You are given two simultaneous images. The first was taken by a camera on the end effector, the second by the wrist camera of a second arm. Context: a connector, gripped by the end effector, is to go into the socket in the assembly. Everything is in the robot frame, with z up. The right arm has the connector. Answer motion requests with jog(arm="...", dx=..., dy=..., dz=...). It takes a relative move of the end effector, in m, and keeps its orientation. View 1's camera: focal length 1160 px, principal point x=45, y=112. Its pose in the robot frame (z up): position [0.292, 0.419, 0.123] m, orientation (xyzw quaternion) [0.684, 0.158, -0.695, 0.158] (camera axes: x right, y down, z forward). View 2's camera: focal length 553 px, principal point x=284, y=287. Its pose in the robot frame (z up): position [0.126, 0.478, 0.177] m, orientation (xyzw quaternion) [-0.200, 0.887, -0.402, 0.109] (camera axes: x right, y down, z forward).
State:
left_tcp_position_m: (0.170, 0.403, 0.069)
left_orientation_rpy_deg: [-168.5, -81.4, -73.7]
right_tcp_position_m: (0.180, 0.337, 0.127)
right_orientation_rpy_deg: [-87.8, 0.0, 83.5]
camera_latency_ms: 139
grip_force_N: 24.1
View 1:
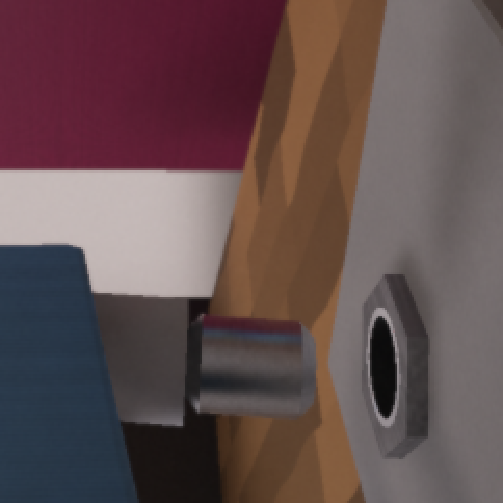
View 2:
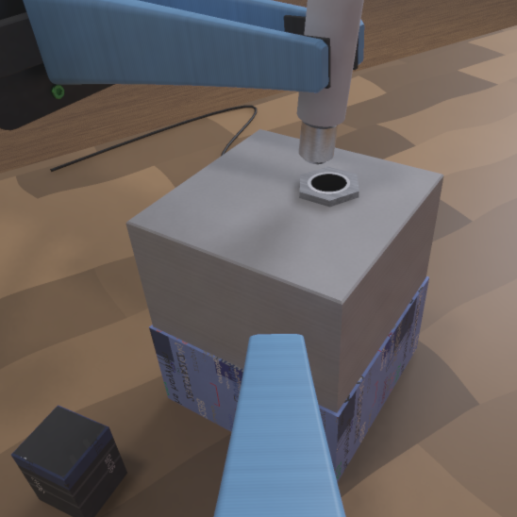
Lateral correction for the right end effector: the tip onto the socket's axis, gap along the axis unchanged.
jog(arm="right", dx=-0.004, dy=-0.002, dz=0.000)
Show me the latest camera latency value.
139 ms
